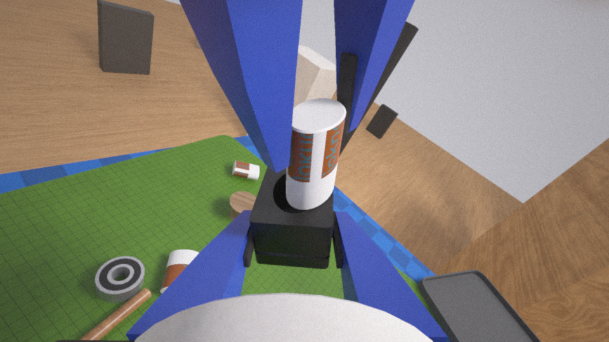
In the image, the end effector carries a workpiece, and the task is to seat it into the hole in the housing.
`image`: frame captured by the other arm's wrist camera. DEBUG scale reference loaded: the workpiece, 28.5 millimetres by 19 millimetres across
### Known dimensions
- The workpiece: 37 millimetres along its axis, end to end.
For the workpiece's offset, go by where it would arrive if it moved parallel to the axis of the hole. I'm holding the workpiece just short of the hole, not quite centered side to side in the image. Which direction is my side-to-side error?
Rightward.
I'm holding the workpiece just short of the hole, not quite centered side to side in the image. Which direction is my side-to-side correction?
Leftward.
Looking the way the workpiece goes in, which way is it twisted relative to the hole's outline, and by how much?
Clockwise, 23°
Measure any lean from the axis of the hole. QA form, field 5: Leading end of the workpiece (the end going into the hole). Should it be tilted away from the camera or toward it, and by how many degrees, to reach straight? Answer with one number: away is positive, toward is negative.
-4°
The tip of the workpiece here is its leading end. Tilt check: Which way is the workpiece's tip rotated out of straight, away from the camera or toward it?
The tip is rotated 4° away from the camera.
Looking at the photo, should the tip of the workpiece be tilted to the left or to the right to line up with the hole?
To the right.
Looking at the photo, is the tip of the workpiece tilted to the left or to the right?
To the left.
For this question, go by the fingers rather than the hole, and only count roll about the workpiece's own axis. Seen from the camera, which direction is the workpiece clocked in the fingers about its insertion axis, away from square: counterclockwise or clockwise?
counterclockwise
